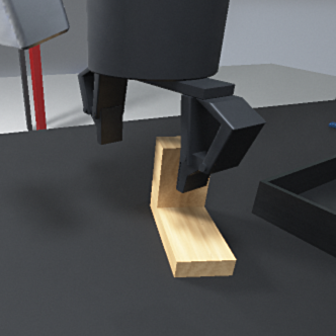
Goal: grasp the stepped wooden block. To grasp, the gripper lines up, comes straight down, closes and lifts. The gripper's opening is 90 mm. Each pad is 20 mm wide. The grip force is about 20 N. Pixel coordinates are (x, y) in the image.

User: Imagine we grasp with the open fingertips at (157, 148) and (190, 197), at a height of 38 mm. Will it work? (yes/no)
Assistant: yes
